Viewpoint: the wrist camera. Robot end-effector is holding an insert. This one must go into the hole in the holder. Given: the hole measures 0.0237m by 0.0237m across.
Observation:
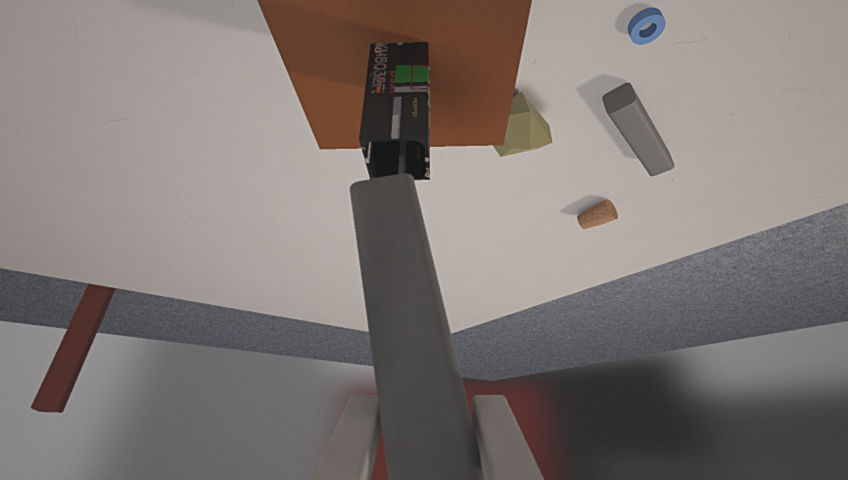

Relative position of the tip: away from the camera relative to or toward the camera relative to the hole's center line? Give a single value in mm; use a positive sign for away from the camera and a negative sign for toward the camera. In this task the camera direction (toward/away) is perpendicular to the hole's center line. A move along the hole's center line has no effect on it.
-5.5
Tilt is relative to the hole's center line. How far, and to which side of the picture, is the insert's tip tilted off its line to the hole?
12° to the left
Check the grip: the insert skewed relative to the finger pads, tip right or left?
left
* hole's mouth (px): [397, 161]
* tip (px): [384, 196]
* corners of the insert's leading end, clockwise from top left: [347, 182], [413, 171], [415, 207], [358, 218]
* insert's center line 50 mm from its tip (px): [408, 327]
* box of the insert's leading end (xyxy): [347, 171, 415, 218]
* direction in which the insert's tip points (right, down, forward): [-0.21, -0.85, 0.48]
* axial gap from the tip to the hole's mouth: 21.7 mm
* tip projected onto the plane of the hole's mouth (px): [387, 151]
